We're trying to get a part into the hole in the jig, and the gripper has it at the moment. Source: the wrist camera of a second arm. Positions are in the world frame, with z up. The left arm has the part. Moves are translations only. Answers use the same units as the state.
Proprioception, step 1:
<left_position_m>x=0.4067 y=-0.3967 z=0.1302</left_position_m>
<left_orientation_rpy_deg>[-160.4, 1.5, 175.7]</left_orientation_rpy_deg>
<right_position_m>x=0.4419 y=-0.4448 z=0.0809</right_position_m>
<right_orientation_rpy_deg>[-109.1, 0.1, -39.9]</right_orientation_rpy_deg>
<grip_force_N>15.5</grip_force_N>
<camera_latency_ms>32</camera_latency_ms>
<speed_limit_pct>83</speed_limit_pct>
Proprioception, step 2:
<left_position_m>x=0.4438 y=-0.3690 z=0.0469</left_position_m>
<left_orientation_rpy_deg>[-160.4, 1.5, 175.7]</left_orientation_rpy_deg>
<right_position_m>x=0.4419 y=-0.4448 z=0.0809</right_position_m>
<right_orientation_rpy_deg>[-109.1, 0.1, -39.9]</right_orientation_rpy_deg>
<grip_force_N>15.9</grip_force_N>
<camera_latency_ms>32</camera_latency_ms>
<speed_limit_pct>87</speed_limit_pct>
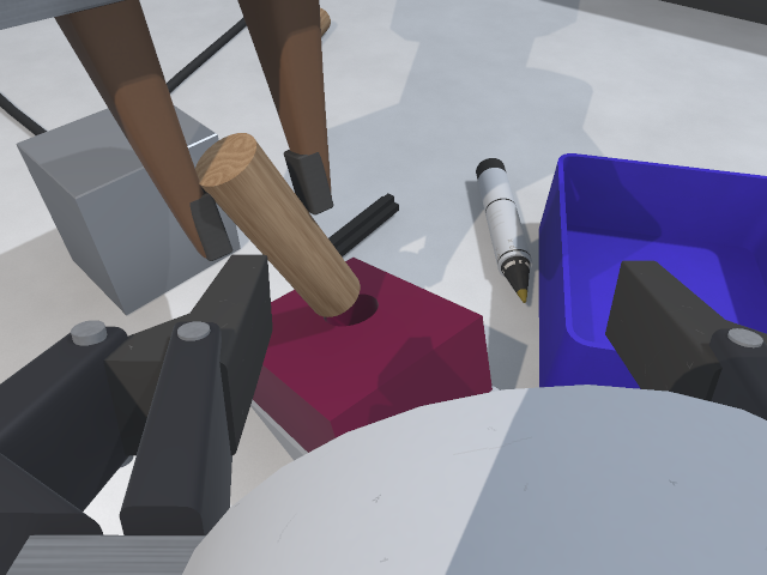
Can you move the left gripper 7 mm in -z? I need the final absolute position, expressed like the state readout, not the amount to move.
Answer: x=0.4438 y=-0.3690 z=0.0399
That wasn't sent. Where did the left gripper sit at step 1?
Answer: x=0.4067 y=-0.3967 z=0.1302
